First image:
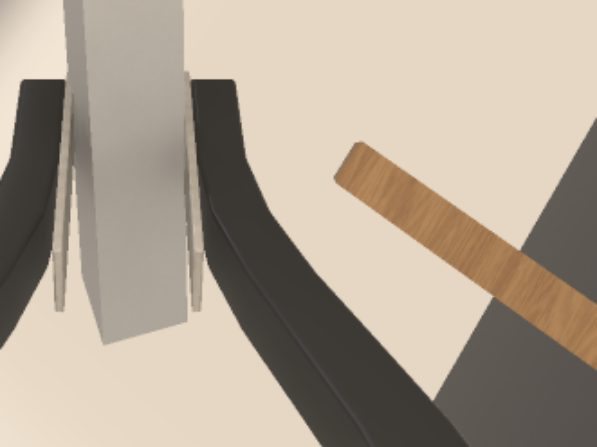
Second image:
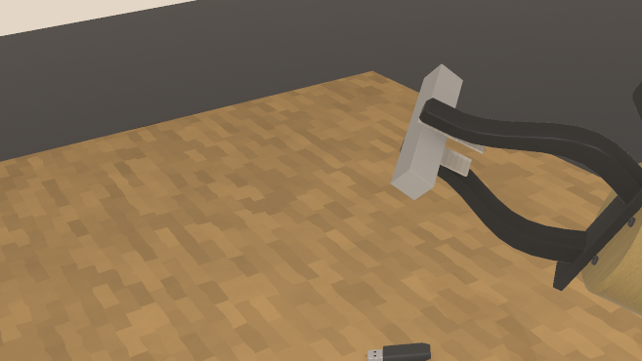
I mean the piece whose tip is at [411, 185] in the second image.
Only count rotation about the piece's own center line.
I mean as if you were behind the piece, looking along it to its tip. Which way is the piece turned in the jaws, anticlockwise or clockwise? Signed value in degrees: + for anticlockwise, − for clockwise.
+16
